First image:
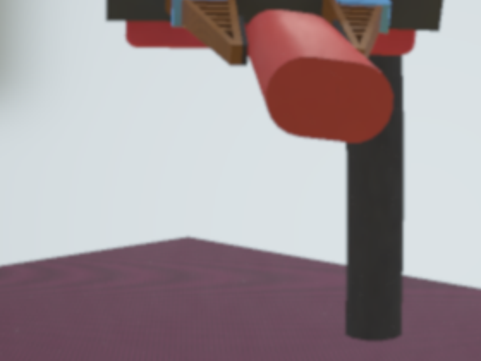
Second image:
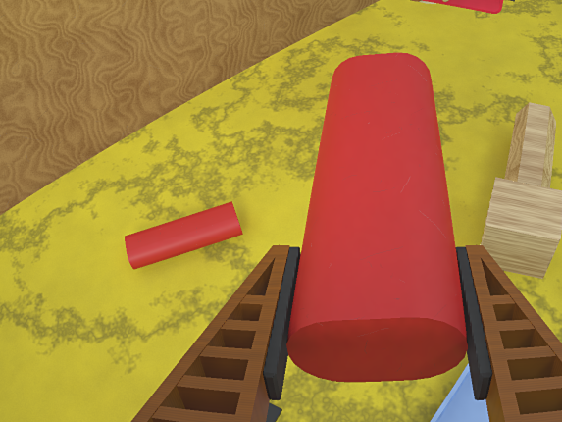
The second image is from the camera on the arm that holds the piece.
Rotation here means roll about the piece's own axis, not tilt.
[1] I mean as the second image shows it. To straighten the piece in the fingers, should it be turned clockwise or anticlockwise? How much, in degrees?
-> 5.4° clockwise

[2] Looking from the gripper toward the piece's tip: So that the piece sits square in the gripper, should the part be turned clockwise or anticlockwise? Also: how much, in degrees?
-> 5.4° clockwise

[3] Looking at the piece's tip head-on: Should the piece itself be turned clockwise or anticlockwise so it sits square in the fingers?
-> anticlockwise

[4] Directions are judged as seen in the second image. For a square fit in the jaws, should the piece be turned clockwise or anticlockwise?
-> clockwise
